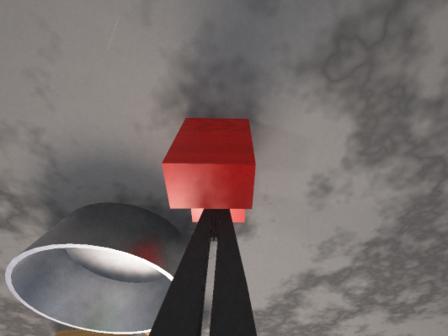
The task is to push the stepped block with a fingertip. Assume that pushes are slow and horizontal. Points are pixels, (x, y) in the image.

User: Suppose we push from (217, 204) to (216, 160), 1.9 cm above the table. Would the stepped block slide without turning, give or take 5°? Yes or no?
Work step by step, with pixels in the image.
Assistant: In the image, it goes mostly up.
The center of mass is at (216, 170).
The push's line passes through the center of mass.
Pushing up, through the center of mass, slides it with almost no turn.
Answer: Yes
